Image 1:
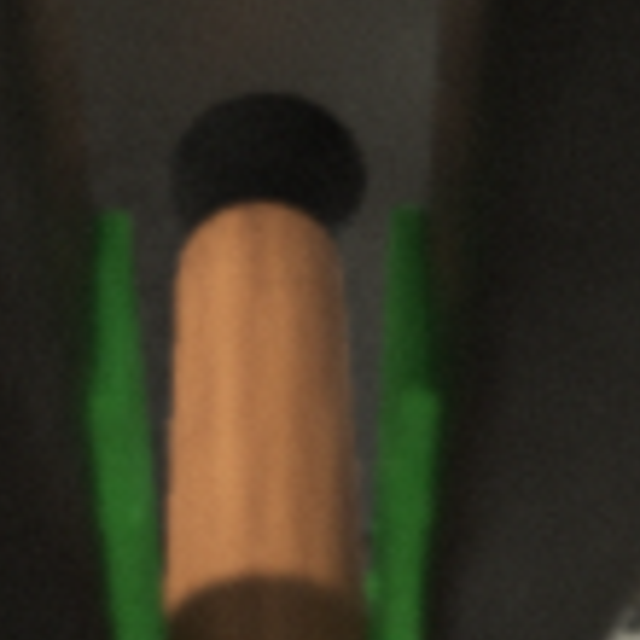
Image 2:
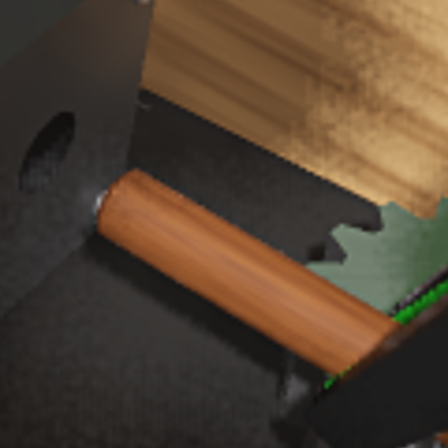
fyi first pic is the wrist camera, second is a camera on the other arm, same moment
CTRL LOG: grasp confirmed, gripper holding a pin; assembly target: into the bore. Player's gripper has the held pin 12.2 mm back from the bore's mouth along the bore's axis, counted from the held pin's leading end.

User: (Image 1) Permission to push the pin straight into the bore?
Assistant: Yes. It's lined up and straight, so guide it straight in.

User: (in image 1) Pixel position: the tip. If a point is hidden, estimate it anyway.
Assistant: (260, 268)

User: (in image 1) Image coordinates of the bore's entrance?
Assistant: (267, 181)

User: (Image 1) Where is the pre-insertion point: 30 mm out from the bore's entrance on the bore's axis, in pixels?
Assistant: (271, 401)

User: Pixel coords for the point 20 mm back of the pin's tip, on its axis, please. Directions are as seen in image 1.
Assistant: (263, 427)

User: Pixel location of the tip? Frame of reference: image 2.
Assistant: (113, 198)

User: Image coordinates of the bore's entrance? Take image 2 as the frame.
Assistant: (47, 153)

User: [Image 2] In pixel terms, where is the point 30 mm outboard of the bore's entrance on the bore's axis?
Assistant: (222, 257)

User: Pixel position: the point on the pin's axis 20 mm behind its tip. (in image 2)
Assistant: (233, 270)

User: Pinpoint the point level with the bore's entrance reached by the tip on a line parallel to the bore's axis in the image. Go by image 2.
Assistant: (44, 157)

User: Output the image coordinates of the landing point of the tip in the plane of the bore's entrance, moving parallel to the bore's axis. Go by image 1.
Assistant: (259, 187)
